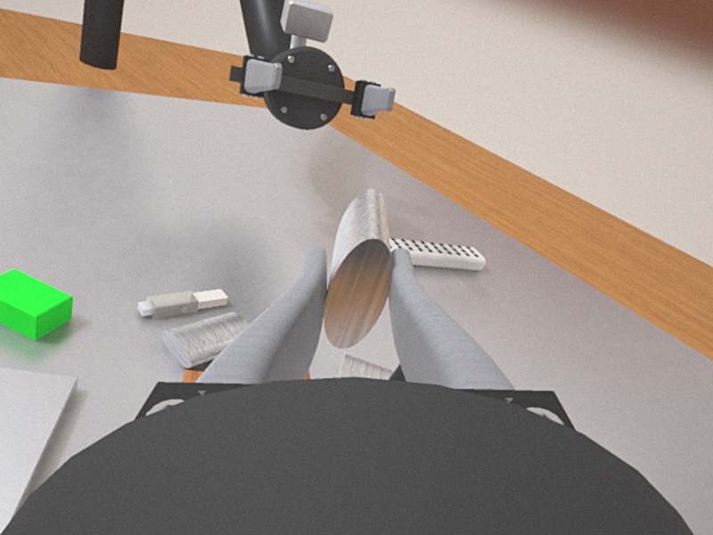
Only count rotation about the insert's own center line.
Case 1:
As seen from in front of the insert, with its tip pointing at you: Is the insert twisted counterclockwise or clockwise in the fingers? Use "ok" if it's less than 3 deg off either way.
counterclockwise

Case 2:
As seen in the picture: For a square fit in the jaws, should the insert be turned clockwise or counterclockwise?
counterclockwise
